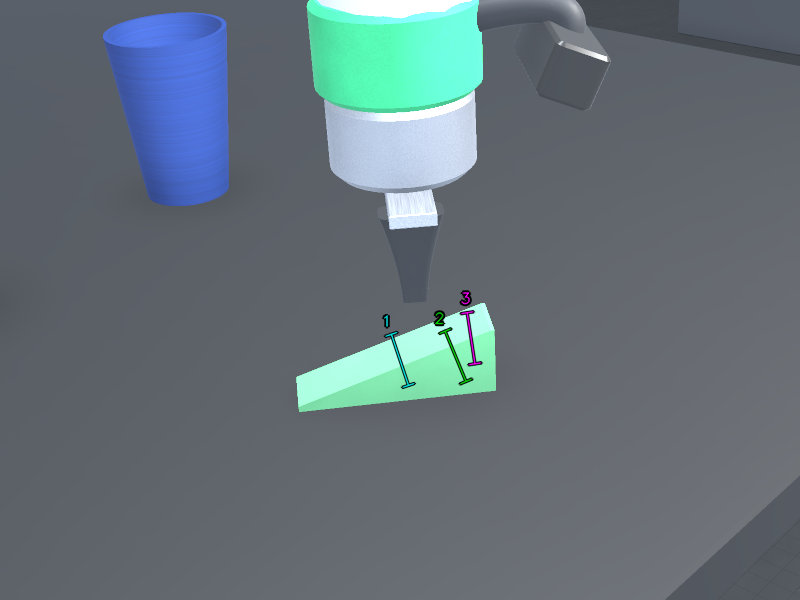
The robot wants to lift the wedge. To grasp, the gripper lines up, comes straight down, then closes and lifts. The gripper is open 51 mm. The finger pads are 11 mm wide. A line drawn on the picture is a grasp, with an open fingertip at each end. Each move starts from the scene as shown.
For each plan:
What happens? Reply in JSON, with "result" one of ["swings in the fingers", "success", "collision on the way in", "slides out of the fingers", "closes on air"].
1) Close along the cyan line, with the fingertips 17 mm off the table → {"result": "success"}
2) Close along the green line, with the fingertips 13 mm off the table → {"result": "success"}
